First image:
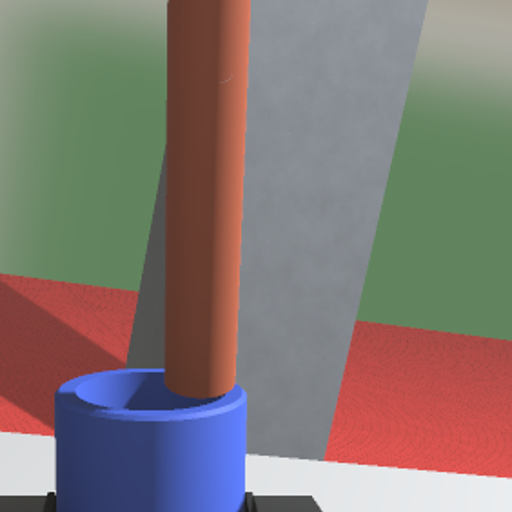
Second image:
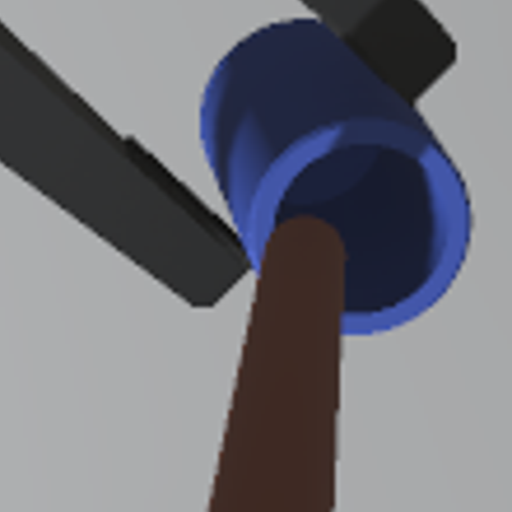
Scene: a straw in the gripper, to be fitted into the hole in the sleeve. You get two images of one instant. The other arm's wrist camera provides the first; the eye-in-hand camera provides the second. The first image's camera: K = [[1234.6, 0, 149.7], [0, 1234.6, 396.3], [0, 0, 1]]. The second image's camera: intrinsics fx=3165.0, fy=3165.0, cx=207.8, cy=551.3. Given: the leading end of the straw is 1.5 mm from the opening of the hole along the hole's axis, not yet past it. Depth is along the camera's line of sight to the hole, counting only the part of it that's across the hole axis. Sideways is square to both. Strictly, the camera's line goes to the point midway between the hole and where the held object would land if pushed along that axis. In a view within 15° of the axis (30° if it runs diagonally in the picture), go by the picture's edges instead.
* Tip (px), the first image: [199, 381]
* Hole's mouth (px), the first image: [150, 390]
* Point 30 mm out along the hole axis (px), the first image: [151, 61]
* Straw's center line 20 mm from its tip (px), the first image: [204, 172]
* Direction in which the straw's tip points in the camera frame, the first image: [0.00, 0.88, 0.48]
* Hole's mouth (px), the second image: [361, 230]
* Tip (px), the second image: [304, 257]
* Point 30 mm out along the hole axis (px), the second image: [430, 358]
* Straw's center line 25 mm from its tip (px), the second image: [297, 310]
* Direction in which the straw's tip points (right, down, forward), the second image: [0.05, -0.24, 0.97]
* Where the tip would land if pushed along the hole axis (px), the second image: [301, 251]
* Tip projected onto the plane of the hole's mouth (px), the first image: [199, 396]
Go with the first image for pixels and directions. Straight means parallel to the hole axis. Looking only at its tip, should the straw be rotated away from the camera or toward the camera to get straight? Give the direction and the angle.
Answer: Toward the camera, 14°
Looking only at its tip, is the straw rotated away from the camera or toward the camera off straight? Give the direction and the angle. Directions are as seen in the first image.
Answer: Away from the camera, 14°
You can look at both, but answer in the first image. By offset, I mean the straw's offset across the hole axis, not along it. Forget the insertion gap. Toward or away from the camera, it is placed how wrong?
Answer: Too much toward the camera
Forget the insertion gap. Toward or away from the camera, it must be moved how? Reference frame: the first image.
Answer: Away from the camera
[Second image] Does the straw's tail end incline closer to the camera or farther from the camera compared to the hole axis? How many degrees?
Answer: 13° closer
